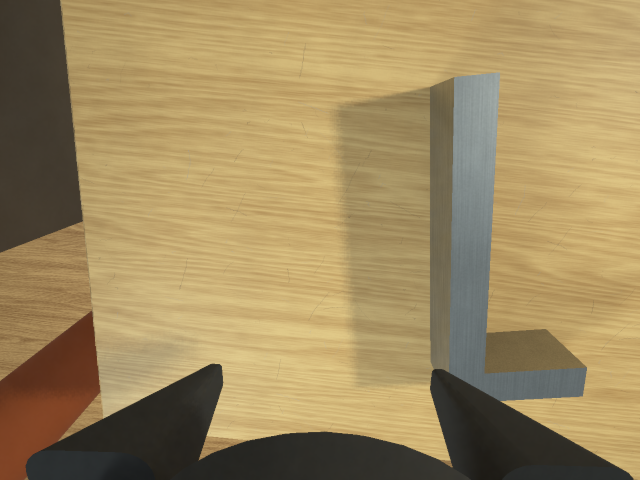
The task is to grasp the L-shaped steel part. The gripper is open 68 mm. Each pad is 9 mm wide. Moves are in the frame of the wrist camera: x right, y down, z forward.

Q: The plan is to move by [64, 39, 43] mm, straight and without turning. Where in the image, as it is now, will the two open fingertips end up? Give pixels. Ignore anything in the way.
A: [391, 426] and [545, 430]

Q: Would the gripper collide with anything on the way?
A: No
